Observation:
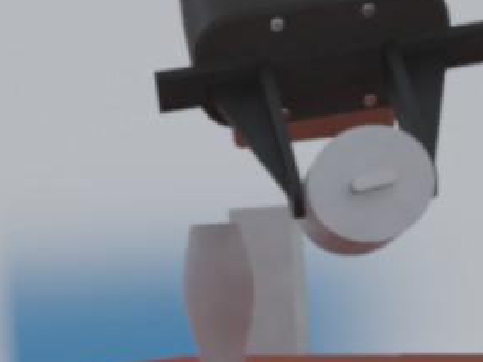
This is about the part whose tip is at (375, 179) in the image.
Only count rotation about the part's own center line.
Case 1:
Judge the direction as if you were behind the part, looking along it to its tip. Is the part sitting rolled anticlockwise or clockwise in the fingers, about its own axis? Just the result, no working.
Clockwise
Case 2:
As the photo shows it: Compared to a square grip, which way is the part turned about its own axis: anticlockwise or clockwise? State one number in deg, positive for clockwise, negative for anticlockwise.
-4
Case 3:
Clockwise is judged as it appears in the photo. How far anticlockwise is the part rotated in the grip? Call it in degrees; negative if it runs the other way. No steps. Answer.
4
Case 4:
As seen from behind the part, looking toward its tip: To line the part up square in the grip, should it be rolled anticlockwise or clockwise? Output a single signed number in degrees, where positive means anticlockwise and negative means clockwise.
4
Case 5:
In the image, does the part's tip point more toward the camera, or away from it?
Toward
